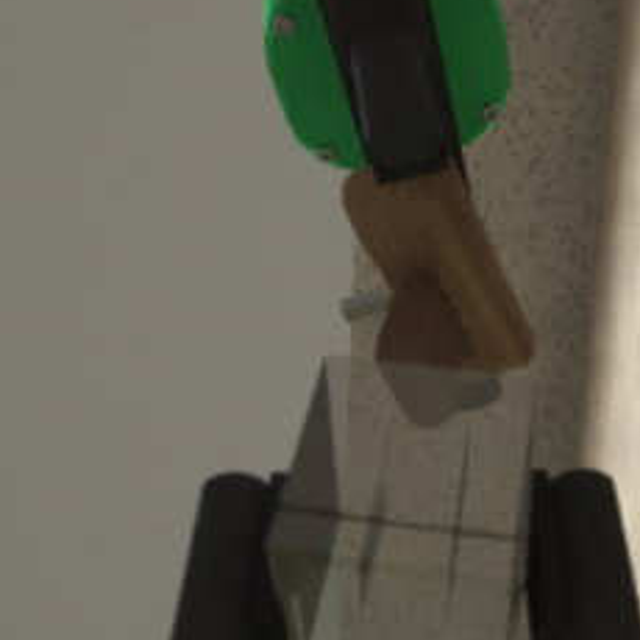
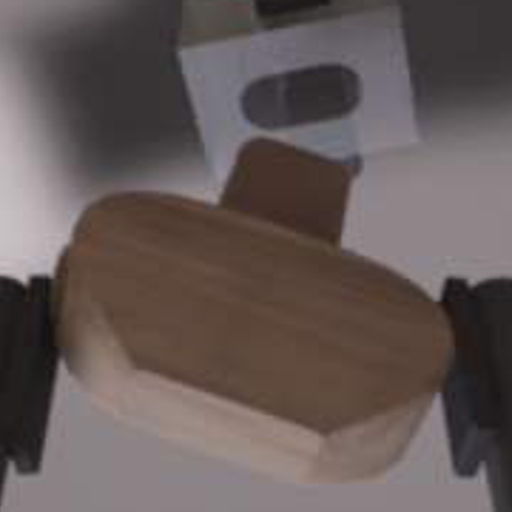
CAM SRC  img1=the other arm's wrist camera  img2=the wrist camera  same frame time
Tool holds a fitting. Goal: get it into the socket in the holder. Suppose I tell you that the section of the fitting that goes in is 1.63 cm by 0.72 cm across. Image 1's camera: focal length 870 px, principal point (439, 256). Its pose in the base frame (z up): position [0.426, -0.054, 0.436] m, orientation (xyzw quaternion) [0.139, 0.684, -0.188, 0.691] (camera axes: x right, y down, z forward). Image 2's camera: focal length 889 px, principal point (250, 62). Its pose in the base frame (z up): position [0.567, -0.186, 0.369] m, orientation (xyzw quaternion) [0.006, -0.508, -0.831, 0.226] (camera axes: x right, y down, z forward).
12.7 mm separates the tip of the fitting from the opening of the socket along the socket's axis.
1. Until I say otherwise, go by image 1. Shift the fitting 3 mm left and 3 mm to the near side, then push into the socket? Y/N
No. That move goes the wrong way. Tilt the fitting's rear end 12° to the near side, pivoting on its tip. Turn it 27° counterclockwise, as seen from its rear end. Shift the fitting 3 mm right and 3 mm to the near side. Then guide it straight in.

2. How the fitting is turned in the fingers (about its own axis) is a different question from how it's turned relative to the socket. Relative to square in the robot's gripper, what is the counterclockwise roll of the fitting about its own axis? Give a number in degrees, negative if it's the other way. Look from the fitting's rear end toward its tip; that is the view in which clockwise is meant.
-14

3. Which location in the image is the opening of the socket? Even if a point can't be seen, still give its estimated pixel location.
(428, 455)

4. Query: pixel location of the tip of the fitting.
(413, 384)

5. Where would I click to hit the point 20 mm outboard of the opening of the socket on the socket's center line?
(448, 335)

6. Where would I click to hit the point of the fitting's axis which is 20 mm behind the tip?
(433, 305)

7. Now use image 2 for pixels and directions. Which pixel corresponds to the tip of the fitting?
(294, 167)

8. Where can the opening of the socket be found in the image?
(301, 97)

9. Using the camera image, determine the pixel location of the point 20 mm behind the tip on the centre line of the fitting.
(267, 262)

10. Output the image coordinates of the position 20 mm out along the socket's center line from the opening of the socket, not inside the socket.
(310, 170)

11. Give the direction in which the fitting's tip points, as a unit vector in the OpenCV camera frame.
[0.21, -0.46, 0.86]

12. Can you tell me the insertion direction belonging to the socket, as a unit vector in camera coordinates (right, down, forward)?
[-0.01, -0.43, 0.90]

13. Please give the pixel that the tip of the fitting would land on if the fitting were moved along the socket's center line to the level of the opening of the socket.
(290, 122)

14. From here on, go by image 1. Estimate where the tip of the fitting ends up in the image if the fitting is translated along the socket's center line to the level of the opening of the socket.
(397, 463)

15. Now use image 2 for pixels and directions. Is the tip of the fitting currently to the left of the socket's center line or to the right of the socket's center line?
left

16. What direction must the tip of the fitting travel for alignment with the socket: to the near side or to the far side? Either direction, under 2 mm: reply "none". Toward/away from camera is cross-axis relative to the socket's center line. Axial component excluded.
near side
